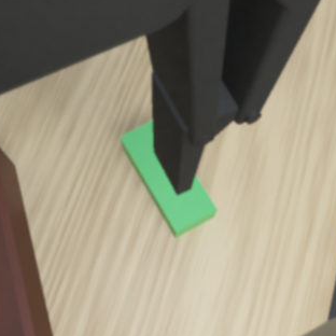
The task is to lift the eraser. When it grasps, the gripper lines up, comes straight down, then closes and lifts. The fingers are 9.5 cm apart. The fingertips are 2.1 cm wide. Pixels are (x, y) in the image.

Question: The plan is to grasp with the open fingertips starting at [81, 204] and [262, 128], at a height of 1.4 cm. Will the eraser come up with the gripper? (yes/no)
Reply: no
